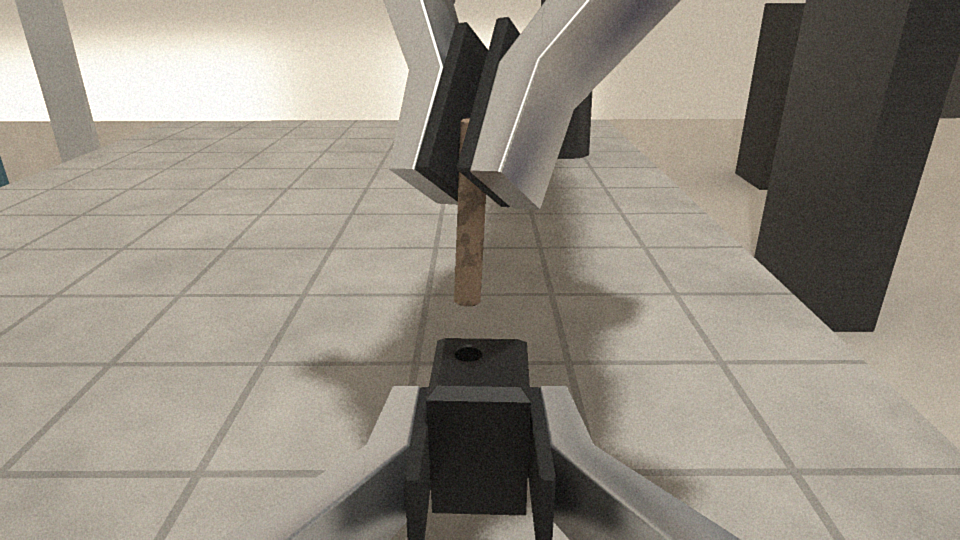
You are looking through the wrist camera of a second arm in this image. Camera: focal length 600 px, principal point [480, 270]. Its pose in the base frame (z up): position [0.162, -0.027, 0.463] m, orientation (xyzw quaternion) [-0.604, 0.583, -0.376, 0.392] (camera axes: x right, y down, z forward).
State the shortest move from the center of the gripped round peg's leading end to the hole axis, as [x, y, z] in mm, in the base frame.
[0.1, -0.1, 0.0]
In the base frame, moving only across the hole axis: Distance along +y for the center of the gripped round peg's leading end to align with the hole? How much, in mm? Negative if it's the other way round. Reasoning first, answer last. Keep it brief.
Move right ≈ 0.1 mm, along [0.06, -1.00, 0.00]
Move farther from the camera ≈ 0.1 mm, along [1.00, 0.06, 0.02]
y: 0.1 × -1.0 + 0.1 × 0.06 = -0.1 mm
Answer: -0.1
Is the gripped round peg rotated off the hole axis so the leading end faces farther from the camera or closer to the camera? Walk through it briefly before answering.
If it were straight, the gripped round peg would be seen about 61° from end-on
It's seen about 69° from end-on
Its back end leans 69 - 61 = 8° farther from the camera, so its leading end points closer to the camera
Answer: closer
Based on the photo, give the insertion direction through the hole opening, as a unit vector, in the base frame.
[0.02, 0.00, -1.00]
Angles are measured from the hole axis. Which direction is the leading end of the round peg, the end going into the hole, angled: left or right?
left
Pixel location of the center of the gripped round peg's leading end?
[467, 302]
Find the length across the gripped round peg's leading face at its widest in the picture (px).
27
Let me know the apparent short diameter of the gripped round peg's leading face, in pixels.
10
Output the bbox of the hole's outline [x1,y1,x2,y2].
[454, 345, 482, 360]
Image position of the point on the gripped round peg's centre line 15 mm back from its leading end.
[470, 220]
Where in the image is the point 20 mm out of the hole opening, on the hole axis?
[467, 255]
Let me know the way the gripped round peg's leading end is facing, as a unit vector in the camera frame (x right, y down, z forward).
[-0.05, 0.95, 0.31]
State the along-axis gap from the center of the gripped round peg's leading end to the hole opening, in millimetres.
10.8
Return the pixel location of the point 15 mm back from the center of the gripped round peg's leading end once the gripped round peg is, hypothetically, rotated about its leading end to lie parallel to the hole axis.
[466, 224]
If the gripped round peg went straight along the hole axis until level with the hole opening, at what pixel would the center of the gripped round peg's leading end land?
[467, 352]
